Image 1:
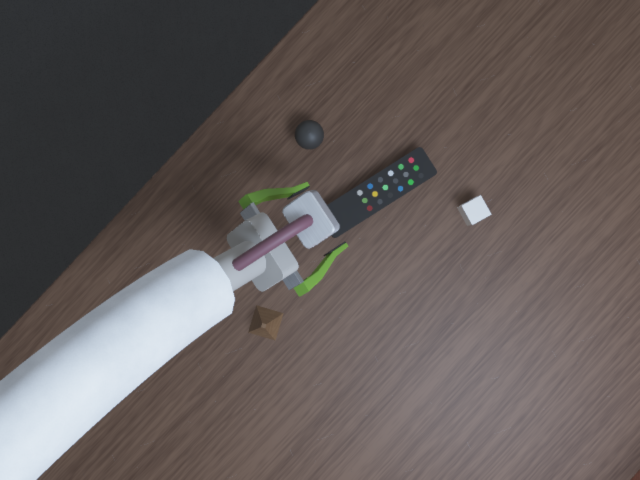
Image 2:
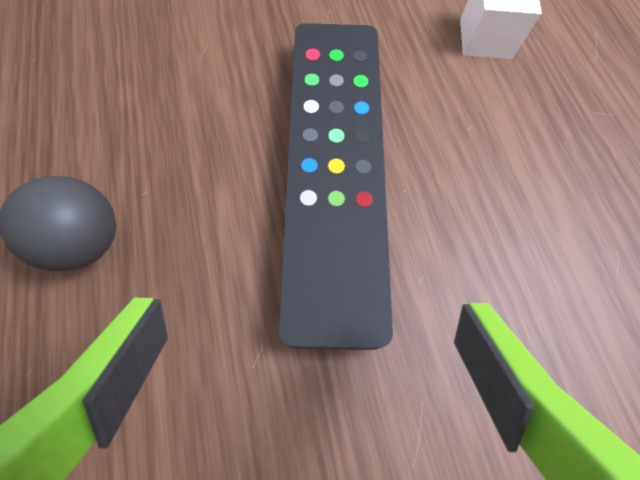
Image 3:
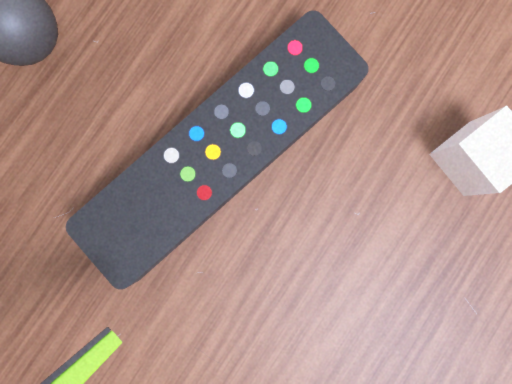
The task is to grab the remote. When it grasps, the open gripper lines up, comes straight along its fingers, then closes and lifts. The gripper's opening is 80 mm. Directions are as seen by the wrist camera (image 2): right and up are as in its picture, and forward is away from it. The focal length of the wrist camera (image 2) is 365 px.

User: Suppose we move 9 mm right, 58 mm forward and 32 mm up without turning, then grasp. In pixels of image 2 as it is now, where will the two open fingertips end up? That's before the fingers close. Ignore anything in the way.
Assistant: [242, 215] and [427, 218]

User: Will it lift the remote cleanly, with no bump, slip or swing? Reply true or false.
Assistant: true

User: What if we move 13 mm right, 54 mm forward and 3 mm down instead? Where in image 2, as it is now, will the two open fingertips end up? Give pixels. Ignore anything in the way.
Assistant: [250, 298] and [439, 301]

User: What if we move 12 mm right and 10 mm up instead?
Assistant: [210, 281] and [502, 286]

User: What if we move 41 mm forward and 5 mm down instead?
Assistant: [210, 308] and [417, 311]

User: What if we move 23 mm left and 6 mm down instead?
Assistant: [79, 339] and [373, 343]

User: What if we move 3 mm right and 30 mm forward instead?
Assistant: [209, 301] and [434, 305]

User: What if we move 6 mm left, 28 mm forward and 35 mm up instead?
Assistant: [181, 202] and [409, 207]
